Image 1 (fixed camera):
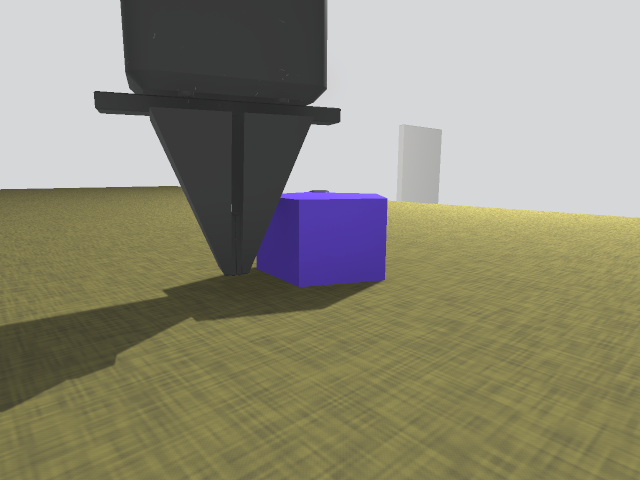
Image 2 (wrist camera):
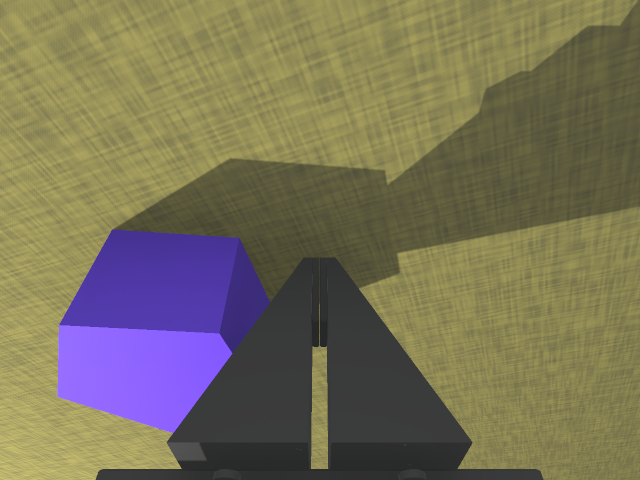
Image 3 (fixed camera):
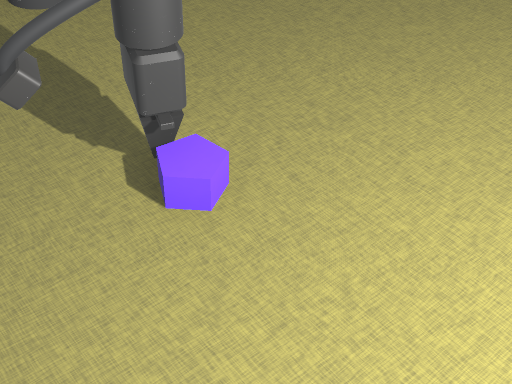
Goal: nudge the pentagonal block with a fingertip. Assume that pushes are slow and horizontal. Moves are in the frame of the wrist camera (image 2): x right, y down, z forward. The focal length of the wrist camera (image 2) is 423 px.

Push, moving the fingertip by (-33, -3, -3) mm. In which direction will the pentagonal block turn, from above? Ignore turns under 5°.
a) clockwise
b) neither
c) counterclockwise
c
